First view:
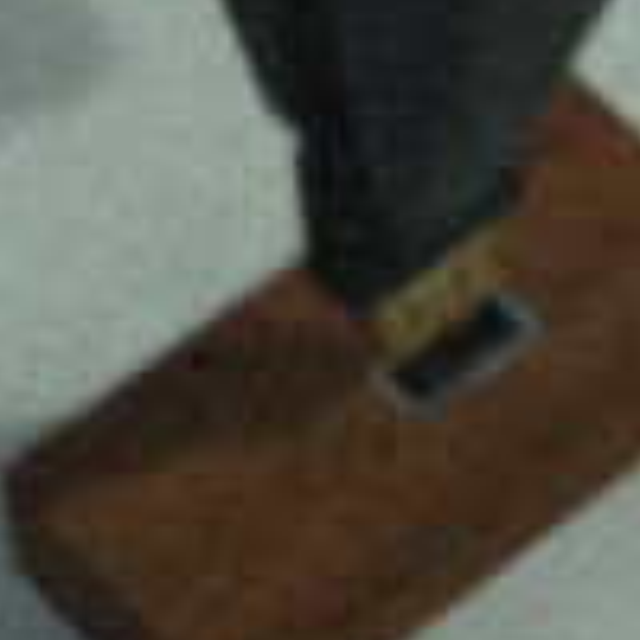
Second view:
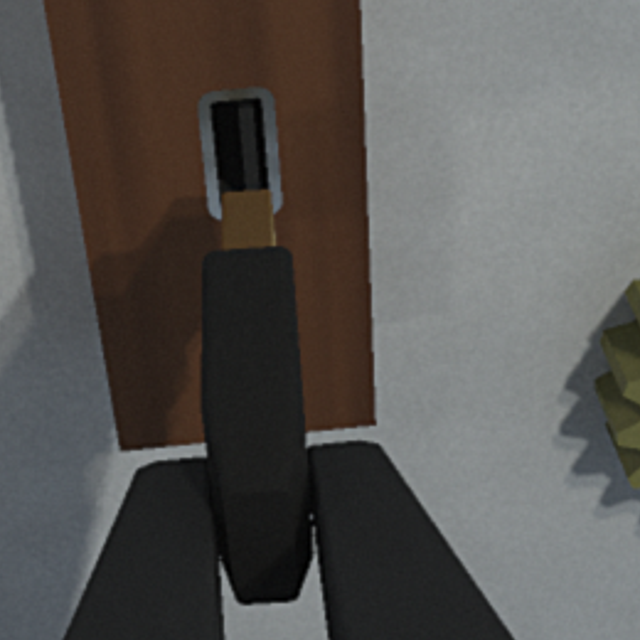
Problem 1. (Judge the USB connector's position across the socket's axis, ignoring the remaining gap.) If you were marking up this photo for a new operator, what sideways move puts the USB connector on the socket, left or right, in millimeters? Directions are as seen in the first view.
Right, 2.7 mm
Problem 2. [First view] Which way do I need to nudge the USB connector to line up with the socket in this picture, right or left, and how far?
Right, 2.7 mm
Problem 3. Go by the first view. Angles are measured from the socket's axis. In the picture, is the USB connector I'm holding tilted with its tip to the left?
No
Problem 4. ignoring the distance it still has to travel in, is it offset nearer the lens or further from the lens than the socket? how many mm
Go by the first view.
nearer the lens, 2.6 mm
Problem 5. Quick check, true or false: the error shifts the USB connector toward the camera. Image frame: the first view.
True
